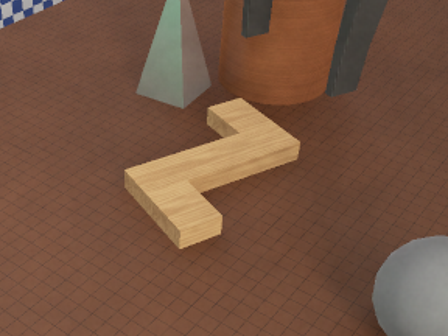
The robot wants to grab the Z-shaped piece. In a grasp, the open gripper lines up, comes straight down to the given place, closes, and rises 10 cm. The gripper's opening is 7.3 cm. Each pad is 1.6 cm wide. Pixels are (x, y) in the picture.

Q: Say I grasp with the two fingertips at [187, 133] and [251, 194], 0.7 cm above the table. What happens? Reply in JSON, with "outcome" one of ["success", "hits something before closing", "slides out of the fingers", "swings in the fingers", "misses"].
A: {"outcome": "success"}
